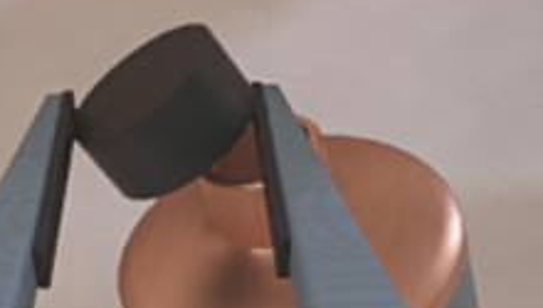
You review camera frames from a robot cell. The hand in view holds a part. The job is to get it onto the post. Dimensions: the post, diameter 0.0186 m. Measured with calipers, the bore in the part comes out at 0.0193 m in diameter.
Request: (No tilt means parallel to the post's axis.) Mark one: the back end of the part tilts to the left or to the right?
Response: left
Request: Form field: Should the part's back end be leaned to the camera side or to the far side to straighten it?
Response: The back end should be leaned 4.3° to the camera side.
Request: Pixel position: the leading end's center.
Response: [187, 139]
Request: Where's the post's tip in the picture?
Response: [257, 146]
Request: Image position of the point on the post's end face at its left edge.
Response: [195, 165]
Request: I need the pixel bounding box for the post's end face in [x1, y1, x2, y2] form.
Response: [194, 110, 321, 186]
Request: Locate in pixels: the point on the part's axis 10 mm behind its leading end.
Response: [145, 87]
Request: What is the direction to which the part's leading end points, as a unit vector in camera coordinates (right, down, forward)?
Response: [0.58, 0.75, 0.33]
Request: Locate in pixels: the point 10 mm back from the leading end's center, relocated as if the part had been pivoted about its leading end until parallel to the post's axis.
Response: [167, 79]
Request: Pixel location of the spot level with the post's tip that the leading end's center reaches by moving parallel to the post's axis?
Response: [194, 162]
